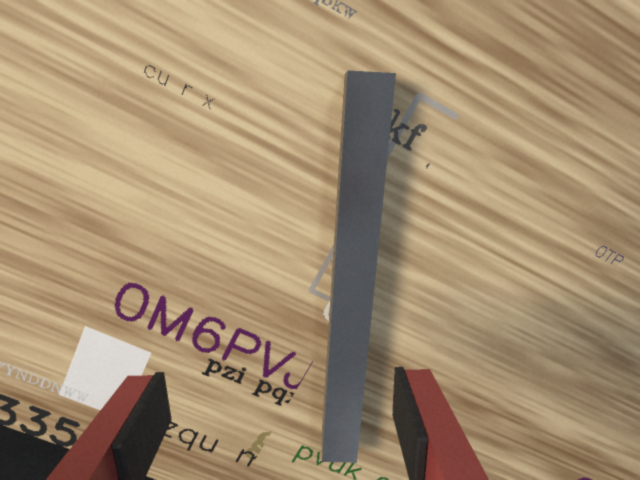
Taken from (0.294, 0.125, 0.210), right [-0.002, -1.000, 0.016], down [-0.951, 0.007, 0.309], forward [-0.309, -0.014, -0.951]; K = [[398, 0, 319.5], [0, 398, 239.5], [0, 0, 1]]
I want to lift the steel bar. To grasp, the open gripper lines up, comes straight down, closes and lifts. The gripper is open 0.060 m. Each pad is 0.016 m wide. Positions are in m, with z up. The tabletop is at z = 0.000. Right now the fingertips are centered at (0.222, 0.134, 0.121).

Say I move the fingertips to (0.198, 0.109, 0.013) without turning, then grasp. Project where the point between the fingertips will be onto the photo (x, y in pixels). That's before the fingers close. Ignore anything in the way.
(344, 296)

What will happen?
It's held firmly, and lifts cleanly.

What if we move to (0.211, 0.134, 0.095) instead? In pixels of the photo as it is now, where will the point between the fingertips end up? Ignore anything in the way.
(288, 366)
